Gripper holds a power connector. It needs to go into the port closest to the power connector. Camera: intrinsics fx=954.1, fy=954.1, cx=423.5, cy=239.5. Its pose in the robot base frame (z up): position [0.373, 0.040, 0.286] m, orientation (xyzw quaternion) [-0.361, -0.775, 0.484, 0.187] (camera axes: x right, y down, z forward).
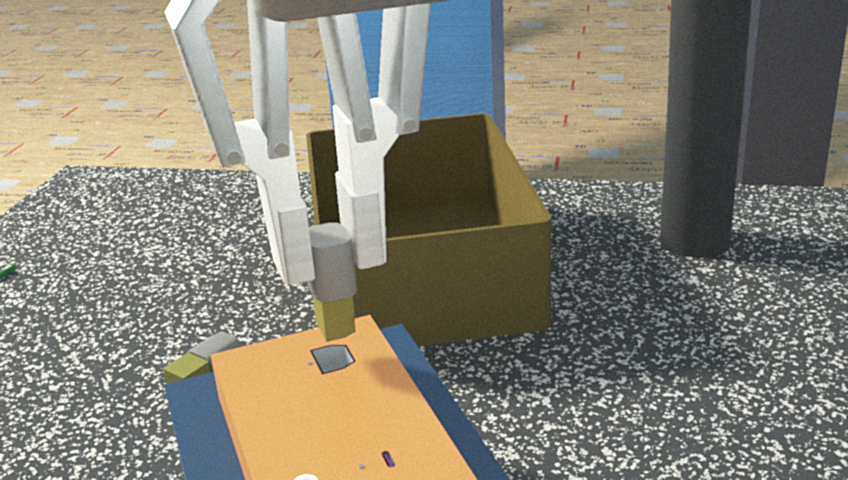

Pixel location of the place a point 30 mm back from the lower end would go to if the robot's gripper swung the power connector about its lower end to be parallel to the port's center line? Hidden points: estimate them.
[327, 257]
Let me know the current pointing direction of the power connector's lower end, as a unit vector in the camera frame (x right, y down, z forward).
[0.05, 0.89, 0.45]
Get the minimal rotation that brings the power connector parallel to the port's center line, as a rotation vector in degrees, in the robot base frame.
[0, 1, 0]
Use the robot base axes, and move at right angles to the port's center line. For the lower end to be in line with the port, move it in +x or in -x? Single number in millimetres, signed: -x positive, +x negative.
-2.4
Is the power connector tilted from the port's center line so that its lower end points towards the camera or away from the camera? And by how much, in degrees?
towards, 1°
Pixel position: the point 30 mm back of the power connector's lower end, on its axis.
[328, 256]
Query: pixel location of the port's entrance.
[333, 357]
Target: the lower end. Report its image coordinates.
[336, 328]
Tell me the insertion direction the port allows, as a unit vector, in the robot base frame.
[0.00, 0.00, -1.00]
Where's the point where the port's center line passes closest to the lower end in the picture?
[330, 330]
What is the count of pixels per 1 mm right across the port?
2.7
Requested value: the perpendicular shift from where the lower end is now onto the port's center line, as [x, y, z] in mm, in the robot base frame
[2.4, -0.8, 0.0]
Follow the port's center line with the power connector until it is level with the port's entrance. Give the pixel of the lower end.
[339, 355]
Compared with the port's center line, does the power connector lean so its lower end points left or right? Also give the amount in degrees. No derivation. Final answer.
left, 1°
